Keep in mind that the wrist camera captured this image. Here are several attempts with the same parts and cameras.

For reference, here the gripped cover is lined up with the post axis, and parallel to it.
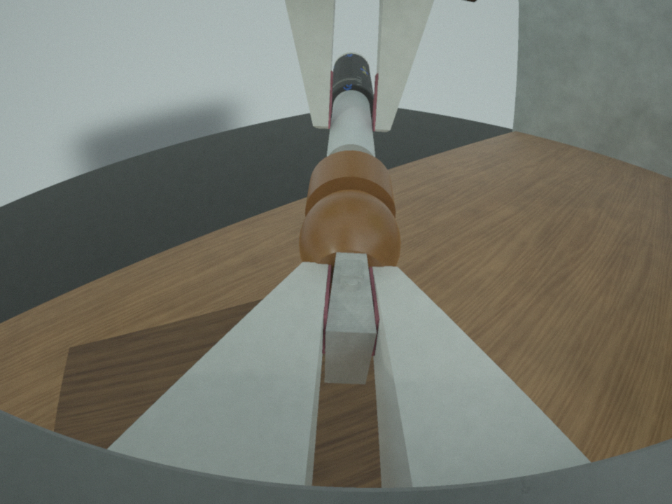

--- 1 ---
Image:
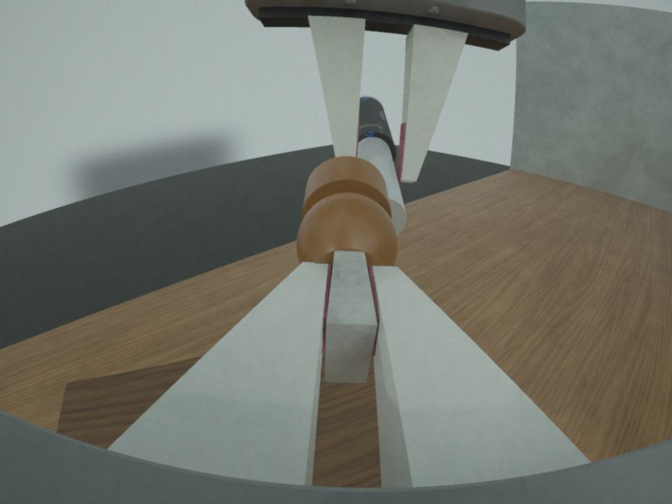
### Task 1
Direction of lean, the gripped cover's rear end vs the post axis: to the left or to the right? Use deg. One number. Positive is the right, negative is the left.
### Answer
1
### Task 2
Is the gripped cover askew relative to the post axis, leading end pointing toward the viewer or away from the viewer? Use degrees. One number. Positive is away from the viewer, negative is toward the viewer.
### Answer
-2
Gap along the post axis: 1 mm

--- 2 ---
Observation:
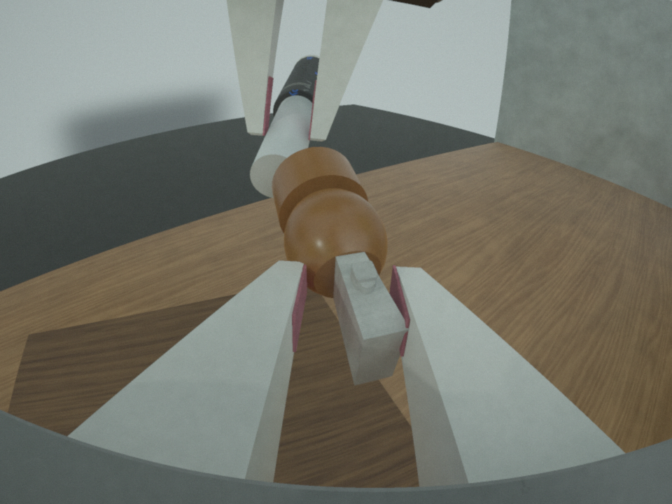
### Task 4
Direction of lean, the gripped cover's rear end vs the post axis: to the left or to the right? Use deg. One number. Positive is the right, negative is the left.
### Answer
17
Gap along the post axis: 8 mm
